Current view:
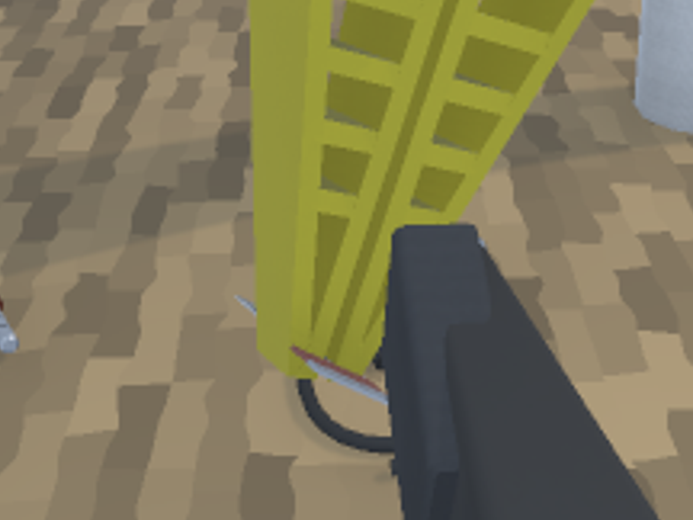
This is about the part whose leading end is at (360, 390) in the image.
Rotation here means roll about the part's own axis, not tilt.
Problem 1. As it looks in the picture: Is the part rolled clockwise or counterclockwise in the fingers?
clockwise
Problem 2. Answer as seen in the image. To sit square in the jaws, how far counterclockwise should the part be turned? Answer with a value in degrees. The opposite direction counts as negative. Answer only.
16
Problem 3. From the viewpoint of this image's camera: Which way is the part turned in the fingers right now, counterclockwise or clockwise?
clockwise
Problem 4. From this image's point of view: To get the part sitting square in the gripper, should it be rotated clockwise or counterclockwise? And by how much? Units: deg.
counterclockwise, 16°
